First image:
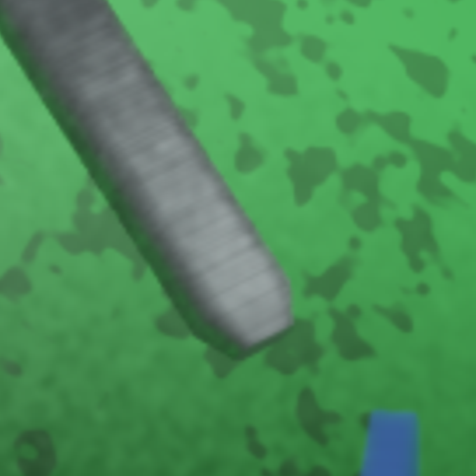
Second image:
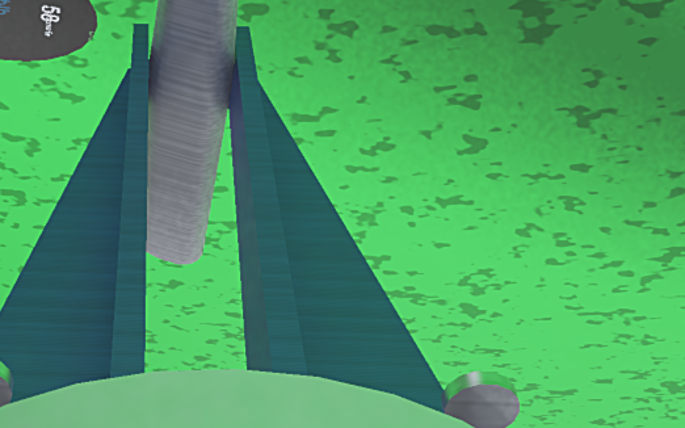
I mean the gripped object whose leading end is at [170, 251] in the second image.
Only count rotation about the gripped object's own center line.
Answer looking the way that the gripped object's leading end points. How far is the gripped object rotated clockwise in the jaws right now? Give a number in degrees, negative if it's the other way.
16

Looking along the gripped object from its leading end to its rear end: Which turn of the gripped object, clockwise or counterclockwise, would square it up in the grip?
Clockwise

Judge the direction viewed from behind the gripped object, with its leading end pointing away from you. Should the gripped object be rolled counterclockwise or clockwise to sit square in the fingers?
Counterclockwise

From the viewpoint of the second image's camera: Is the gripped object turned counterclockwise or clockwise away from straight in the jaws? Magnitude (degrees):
Clockwise, 16°
